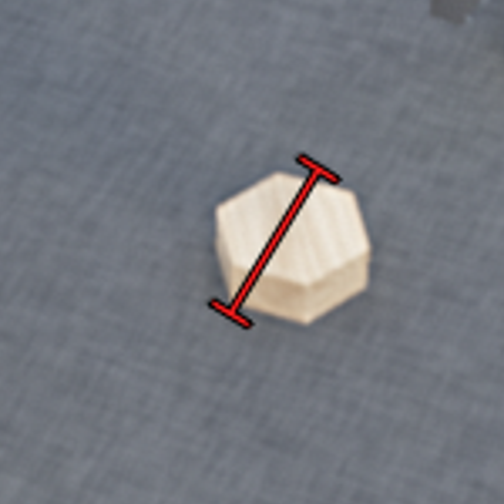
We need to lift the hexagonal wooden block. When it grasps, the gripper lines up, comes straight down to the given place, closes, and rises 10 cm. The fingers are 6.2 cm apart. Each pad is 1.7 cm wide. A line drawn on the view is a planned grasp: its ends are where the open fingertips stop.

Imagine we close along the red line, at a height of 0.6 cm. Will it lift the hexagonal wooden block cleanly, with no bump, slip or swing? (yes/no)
yes
